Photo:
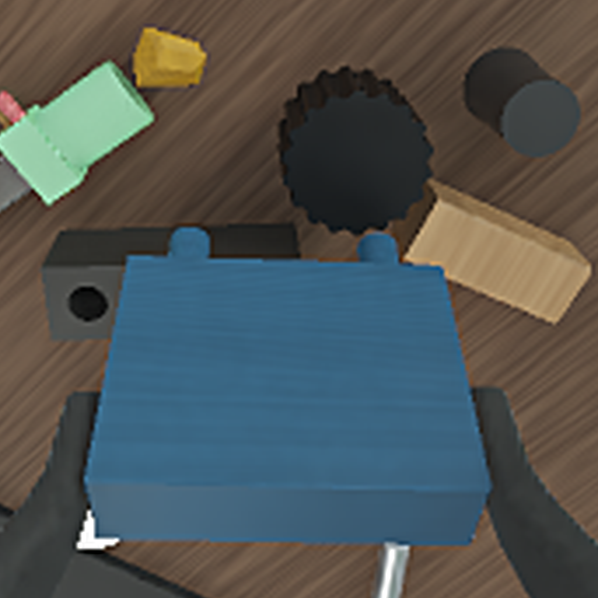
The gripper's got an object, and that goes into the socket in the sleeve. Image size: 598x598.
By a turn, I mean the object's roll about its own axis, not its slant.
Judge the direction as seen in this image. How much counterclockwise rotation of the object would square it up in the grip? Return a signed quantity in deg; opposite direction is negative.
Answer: 3

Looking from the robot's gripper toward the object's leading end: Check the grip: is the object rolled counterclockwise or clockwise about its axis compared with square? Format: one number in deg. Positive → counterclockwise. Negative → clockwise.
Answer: -3

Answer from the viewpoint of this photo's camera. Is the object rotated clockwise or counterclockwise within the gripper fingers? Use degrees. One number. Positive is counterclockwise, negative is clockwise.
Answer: -3
